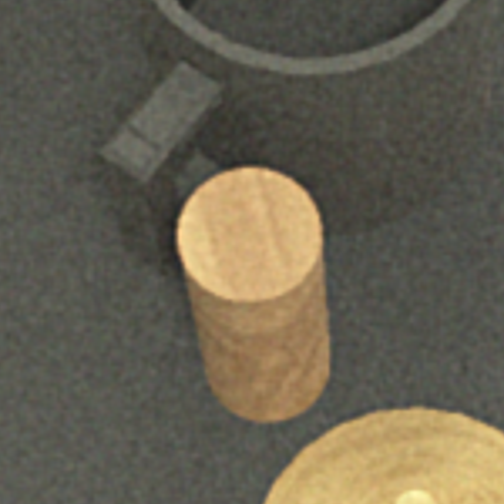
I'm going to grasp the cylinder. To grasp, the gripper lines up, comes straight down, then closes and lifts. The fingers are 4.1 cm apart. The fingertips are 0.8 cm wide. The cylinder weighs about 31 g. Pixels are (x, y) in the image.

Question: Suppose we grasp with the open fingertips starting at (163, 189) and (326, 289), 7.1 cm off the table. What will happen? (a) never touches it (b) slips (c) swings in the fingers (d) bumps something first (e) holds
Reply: e
